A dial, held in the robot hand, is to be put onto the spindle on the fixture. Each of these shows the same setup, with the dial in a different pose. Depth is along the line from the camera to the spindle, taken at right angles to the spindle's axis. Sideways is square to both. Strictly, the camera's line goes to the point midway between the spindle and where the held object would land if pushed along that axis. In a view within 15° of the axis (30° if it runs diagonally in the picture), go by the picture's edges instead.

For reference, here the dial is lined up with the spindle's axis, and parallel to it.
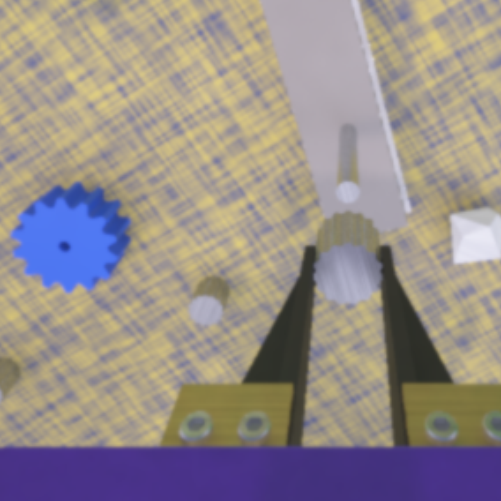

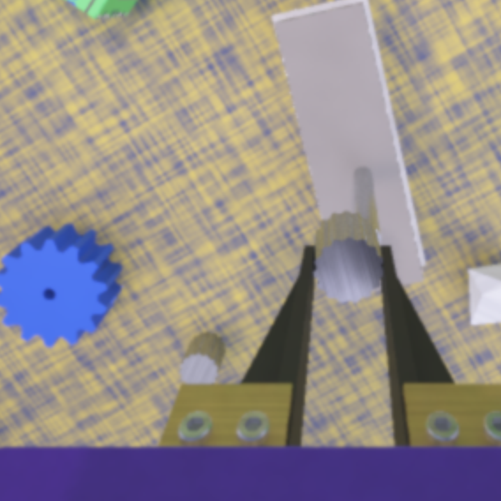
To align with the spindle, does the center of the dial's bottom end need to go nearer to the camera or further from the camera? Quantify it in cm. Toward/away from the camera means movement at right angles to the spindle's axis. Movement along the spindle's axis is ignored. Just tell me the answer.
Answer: Further, 0.5 cm
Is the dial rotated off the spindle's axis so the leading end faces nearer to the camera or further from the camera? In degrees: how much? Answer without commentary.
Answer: 0°

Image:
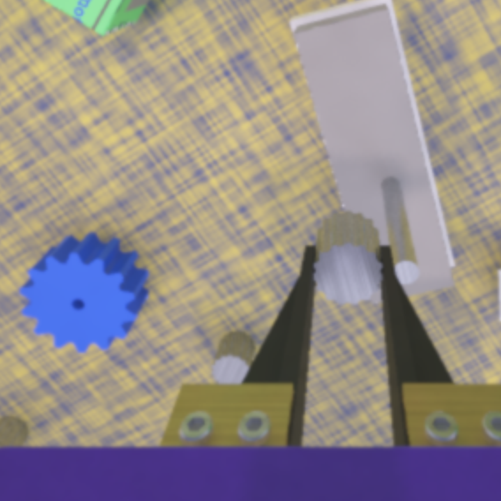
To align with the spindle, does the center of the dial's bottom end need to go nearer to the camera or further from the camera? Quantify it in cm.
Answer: Further, 1.4 cm
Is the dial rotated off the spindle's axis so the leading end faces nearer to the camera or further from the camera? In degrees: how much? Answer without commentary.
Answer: 0°

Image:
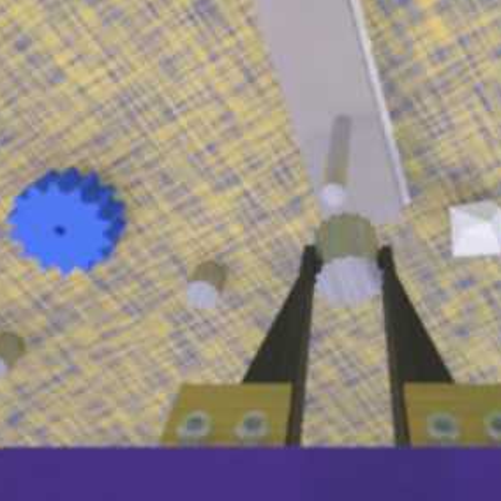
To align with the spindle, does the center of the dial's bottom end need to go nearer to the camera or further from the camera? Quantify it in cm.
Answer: Nearer, 0.1 cm
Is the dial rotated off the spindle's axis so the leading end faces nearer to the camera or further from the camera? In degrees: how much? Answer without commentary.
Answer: Nearer, 7°

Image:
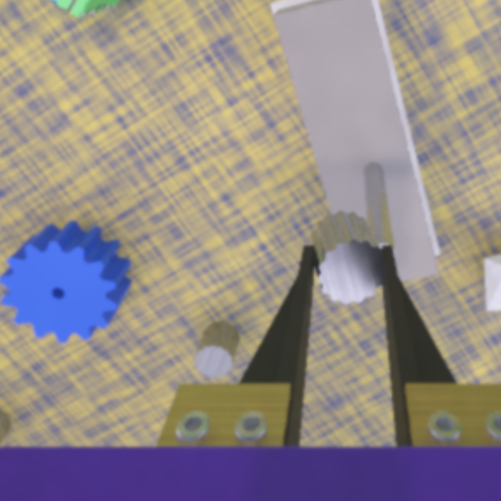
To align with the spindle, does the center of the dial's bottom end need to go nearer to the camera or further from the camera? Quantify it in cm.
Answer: Further, 0.6 cm
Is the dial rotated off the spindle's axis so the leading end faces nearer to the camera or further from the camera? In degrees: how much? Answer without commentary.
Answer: Further, 2°

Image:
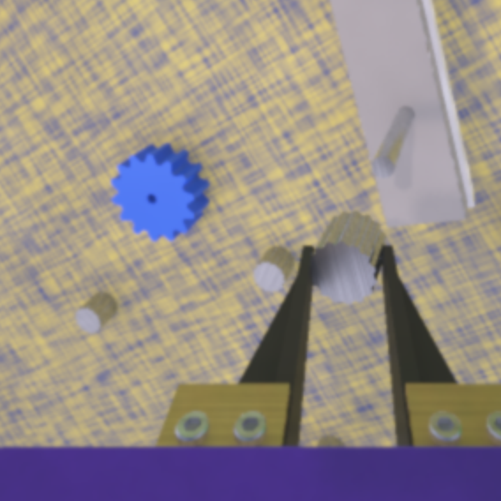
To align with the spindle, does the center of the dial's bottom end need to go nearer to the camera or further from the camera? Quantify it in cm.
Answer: Nearer, 0.9 cm
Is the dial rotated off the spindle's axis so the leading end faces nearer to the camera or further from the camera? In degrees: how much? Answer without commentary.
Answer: 0°

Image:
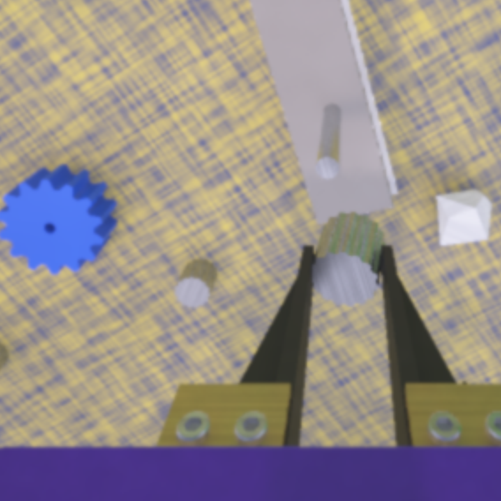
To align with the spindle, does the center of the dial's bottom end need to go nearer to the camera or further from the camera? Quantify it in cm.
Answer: Nearer, 0.6 cm
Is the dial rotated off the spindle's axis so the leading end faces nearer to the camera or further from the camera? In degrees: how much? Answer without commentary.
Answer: Nearer, 9°

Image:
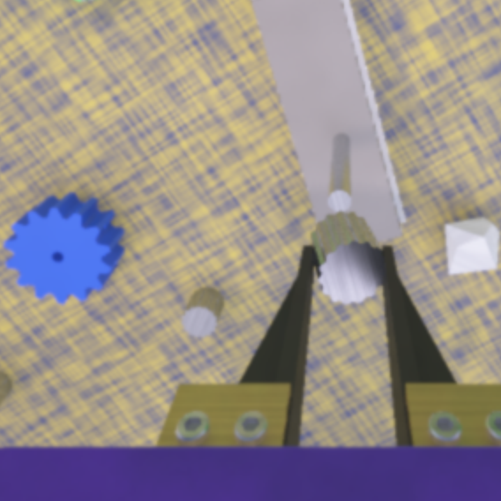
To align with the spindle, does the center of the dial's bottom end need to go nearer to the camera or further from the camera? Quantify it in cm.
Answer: Further, 0.2 cm
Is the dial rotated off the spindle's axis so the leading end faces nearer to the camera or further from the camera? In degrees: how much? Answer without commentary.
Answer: Further, 1°
